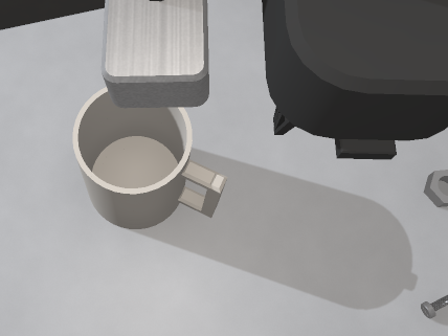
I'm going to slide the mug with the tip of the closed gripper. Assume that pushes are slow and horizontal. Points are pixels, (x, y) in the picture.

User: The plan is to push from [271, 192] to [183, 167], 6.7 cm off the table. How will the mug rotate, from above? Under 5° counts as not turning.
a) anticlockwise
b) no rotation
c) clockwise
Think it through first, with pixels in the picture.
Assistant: In the picture, it goes mostly left.
The center of mass is at [142, 166]. Projected to the push's height, it's at [141, 156].
The push's line passes through the center of mass.
Pushing left, through the center of mass, slides it with almost no turn.
Answer: b
